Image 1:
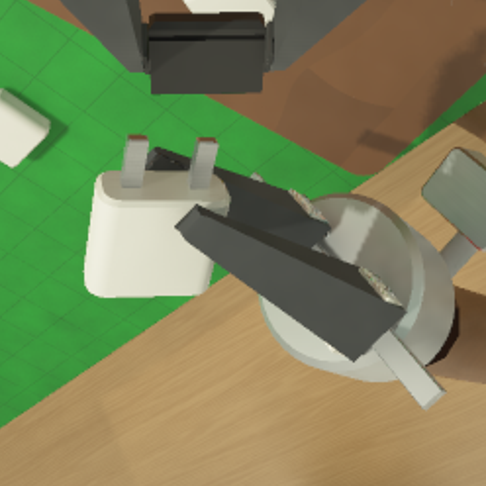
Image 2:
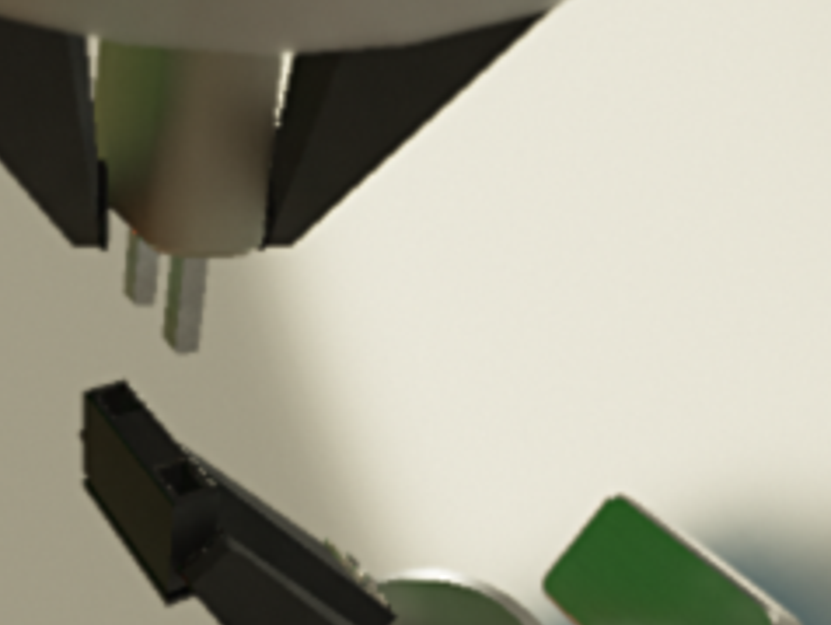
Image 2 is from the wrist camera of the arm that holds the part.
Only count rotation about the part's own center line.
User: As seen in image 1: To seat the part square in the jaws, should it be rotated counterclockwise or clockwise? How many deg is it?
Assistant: Counterclockwise, 17.7 degrees

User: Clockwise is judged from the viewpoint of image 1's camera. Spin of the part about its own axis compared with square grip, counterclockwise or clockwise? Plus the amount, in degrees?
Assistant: Clockwise, 17.7 degrees

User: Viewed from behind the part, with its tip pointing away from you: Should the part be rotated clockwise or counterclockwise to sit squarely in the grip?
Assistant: Clockwise
